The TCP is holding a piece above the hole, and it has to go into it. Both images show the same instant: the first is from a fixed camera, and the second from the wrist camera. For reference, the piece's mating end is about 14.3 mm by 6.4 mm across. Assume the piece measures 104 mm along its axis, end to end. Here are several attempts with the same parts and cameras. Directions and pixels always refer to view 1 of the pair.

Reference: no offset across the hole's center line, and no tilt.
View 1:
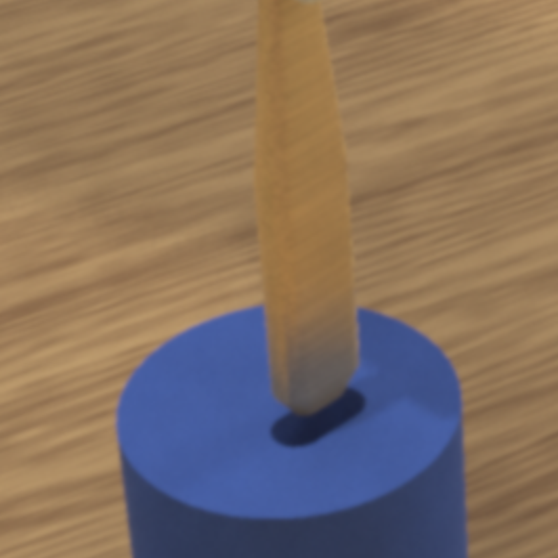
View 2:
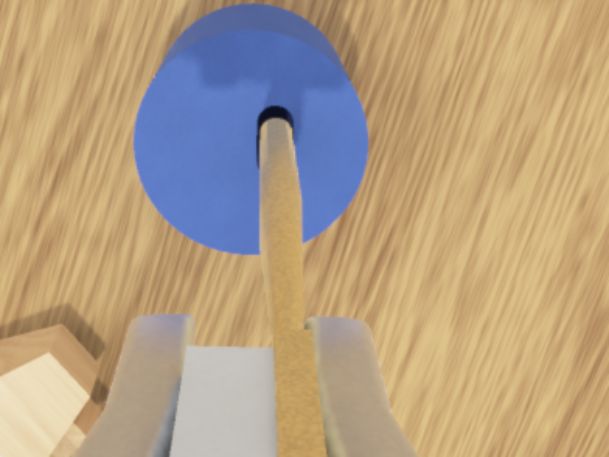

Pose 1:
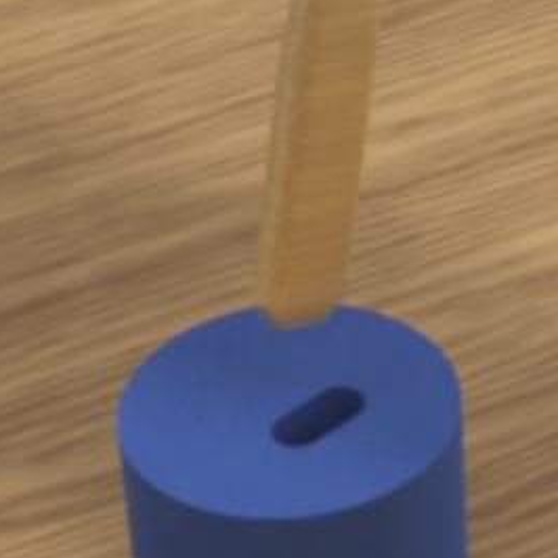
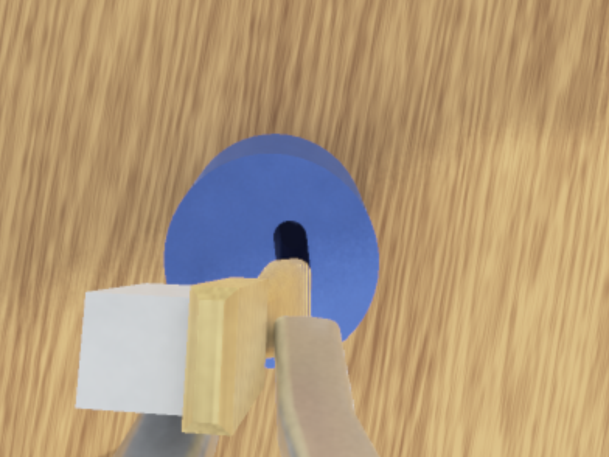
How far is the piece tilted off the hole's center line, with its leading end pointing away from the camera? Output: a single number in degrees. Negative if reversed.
-11
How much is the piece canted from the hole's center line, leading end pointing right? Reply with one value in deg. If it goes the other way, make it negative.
-10
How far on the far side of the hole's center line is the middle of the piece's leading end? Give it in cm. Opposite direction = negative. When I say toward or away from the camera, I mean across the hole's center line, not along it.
-0.25
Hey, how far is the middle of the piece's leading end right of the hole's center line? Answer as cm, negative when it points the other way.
-0.21
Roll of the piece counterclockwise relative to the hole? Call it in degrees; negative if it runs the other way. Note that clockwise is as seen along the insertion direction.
-8
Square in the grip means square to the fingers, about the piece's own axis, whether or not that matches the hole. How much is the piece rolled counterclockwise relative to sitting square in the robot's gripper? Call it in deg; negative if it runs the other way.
-2
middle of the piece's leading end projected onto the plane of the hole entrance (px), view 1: (304, 429)

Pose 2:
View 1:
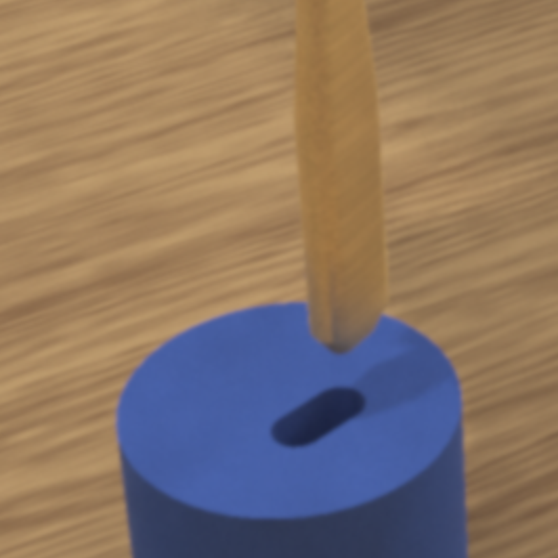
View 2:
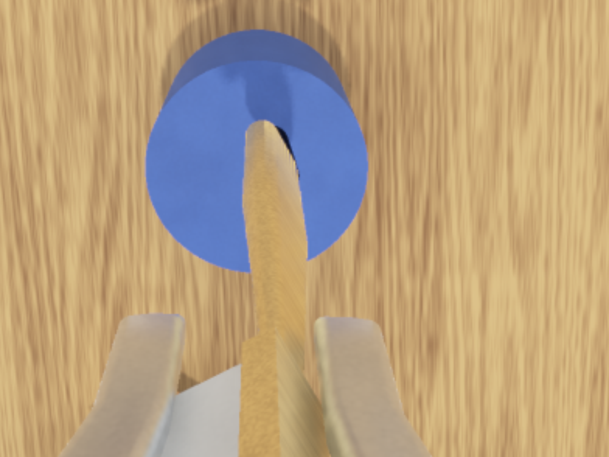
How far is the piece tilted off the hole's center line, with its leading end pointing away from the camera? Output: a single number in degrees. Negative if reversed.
0
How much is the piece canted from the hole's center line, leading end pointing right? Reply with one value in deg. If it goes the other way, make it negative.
0
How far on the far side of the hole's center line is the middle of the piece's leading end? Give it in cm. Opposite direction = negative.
0.38
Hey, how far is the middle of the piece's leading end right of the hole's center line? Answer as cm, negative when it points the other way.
0.53
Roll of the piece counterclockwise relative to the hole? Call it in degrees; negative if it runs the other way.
11
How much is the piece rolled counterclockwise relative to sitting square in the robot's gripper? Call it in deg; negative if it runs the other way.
30
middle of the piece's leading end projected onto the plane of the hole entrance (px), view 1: (354, 396)
